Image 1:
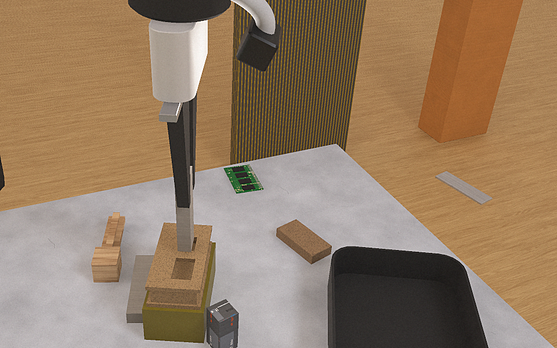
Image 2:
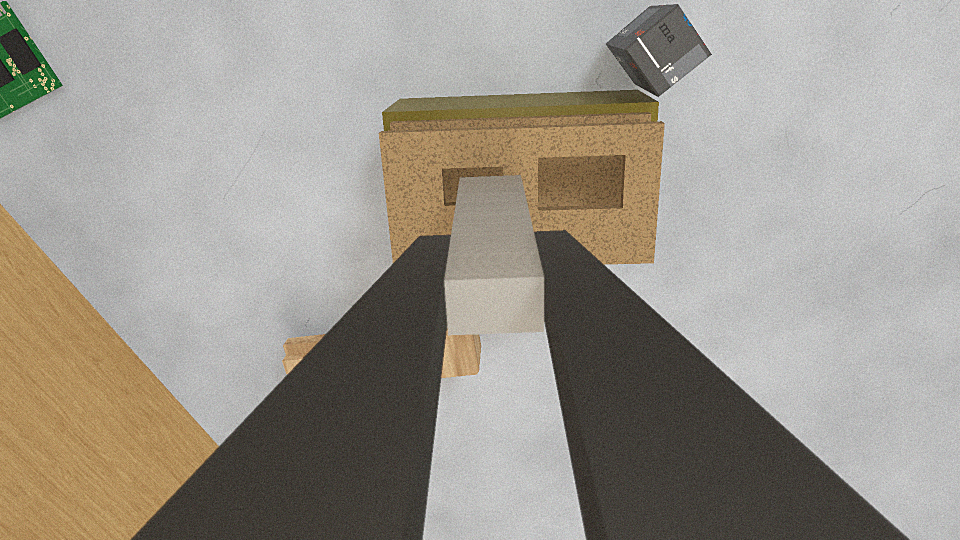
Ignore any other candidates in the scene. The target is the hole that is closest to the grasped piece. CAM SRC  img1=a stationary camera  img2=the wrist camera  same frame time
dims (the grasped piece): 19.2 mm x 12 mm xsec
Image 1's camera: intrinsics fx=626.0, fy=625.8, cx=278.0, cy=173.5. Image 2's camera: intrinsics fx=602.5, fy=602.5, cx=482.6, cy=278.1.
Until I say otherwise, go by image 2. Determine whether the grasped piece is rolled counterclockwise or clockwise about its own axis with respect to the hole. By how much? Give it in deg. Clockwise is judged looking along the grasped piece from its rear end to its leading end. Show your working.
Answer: Across its leading end, its midline runs from (460, 196) to (521, 193)
Matched to the hole, that would run from (460, 196) to (521, 193)
So it's rolled about 0°
Answer: 0°
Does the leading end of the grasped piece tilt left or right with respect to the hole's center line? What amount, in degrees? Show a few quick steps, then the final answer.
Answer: Leading end at (490, 194)
50 mm back along its center line: (493, 251)
If it were straight, that would be at (484, 251)
The difference has a component of 8.2 px right
At about 4.14 px/mm, that's 8.2 / 4.14 = 2.0 mm
Its rear end leans asin(2.0 / 50) = 2° that way, so its leading end points left
Answer: 2° left
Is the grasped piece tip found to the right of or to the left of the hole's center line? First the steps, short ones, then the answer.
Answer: Leading end at (490, 194), hole at (473, 186)
Gap along the axis ≈ 3.5 mm
Pushed straight in, it lands at (491, 191)
Its miss has a component of 18.8 px right
Scale that way ≈ 3.1 px/mm
Offset = 18.8 / 3.1 = 6.1 mm
Answer: Right
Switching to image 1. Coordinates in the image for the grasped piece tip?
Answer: (185, 244)
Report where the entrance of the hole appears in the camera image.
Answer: (189, 243)
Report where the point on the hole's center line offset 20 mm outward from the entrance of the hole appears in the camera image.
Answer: (188, 226)
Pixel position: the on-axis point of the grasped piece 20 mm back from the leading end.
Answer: (185, 227)
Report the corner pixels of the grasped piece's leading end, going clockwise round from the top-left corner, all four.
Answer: (180, 237), (194, 237), (191, 252), (177, 251)
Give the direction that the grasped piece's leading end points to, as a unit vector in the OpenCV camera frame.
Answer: [-0.06, 0.82, 0.58]
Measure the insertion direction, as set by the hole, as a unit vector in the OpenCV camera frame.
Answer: [-0.06, 0.84, 0.54]
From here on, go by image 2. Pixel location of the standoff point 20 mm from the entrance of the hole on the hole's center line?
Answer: (469, 204)
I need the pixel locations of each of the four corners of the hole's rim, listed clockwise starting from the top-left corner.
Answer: (441, 168), (502, 166), (503, 204), (444, 205)
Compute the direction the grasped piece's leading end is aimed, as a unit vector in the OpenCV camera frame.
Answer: [0.00, -0.40, 0.92]
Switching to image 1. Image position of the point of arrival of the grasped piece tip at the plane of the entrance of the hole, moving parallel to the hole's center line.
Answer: (186, 247)
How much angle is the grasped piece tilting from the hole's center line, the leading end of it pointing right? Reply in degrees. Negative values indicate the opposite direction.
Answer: 0
